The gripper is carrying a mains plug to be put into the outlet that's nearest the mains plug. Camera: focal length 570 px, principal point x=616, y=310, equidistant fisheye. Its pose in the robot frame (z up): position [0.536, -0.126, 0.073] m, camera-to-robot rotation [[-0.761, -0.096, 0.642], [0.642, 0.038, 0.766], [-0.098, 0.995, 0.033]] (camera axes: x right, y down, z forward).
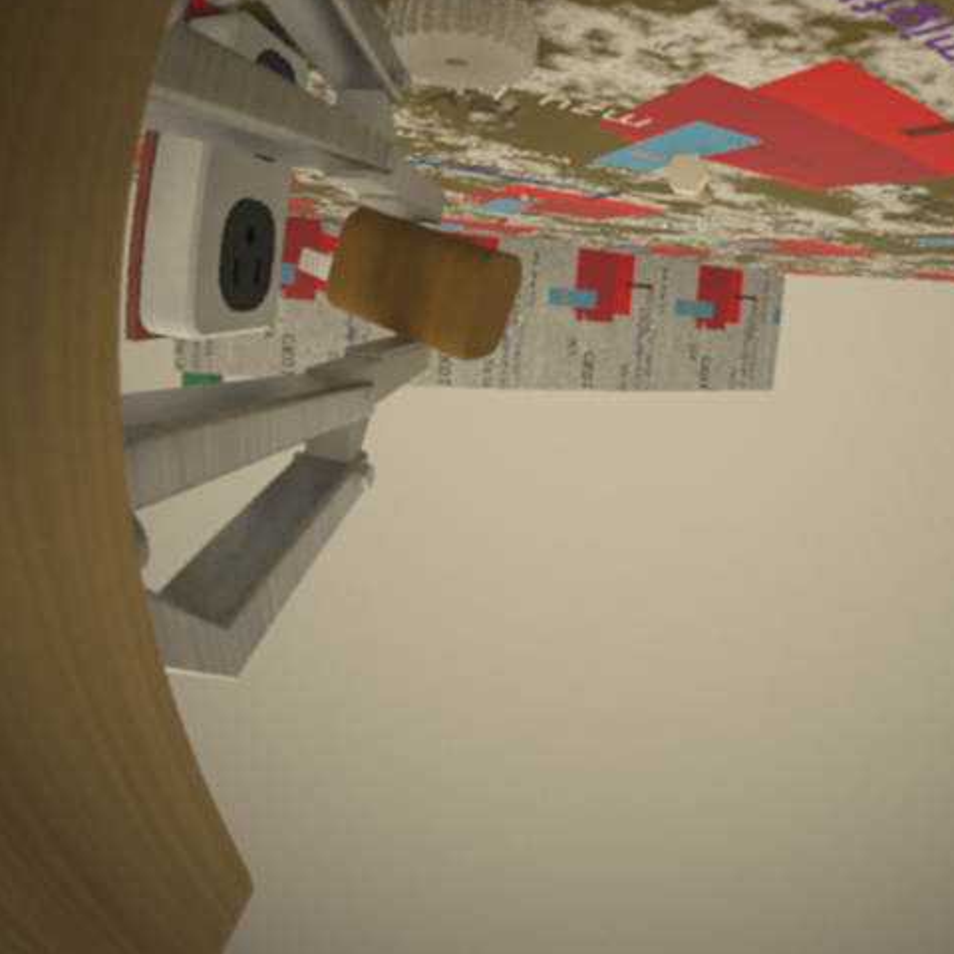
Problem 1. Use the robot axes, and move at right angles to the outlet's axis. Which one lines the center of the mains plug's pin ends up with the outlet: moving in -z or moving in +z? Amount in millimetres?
5 mm +z
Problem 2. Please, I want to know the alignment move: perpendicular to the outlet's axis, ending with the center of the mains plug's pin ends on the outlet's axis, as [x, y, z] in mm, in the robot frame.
[-0.1, -0.1, 5.4]
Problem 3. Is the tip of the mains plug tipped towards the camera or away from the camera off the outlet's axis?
away
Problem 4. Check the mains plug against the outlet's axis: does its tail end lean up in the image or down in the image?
down
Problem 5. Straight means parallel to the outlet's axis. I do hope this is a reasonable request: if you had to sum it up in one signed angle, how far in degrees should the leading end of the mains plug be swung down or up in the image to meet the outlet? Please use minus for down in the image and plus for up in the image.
-12°
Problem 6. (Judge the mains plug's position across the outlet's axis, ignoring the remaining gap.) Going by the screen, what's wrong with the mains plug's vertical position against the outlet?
It's high
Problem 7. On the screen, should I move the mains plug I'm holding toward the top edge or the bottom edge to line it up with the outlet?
bottom
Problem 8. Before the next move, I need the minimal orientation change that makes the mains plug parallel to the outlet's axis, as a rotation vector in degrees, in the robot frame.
[-9, -9, -13]
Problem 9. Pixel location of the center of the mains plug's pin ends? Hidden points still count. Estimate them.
x=319, y=243
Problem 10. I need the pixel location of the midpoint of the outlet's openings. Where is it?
x=249, y=255
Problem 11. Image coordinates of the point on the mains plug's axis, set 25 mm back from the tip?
x=384, y=267
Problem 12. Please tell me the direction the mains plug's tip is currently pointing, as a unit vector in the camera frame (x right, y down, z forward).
[-0.94, -0.32, 0.15]
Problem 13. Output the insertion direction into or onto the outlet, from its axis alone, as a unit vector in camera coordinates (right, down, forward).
[-0.99, -0.10, -0.07]
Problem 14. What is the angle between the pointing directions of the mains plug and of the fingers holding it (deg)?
78
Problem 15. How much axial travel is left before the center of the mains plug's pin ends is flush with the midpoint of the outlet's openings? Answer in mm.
25 mm
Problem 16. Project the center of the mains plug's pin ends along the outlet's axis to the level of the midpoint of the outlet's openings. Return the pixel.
x=251, y=238
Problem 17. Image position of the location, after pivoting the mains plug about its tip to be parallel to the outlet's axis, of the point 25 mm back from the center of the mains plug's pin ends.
x=396, y=249
